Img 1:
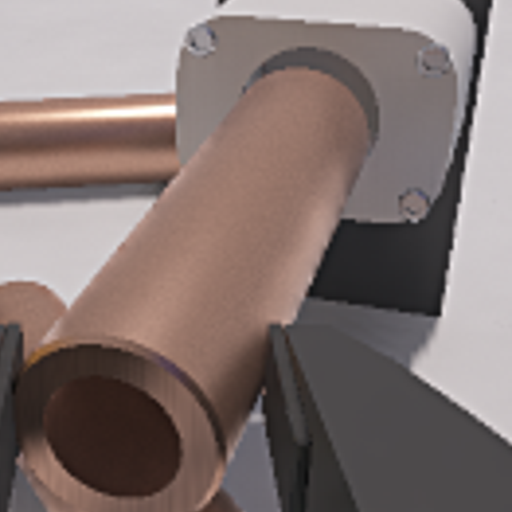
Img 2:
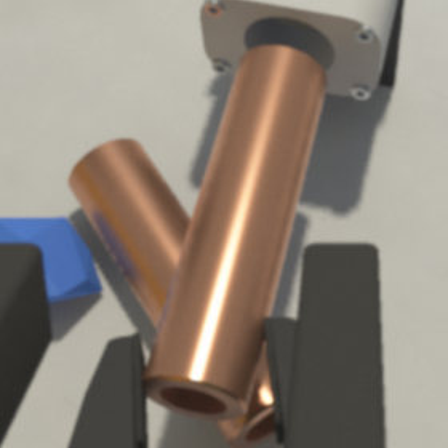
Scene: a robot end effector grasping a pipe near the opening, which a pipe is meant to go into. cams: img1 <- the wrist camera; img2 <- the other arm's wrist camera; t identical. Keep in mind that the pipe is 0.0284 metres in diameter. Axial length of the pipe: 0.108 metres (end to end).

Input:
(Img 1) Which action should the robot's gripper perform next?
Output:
It's lined up and straight, so slide it straight in.
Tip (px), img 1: [298, 138]
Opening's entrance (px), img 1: [307, 119]
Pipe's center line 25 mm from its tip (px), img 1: [269, 185]
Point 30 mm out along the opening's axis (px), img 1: [272, 172]
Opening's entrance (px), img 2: [289, 47]
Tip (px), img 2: [283, 74]
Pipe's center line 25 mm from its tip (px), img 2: [265, 139]
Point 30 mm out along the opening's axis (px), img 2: [267, 124]
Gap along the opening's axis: 10.3 mm
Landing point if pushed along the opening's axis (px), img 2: [290, 48]
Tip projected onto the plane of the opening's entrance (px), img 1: [309, 121]
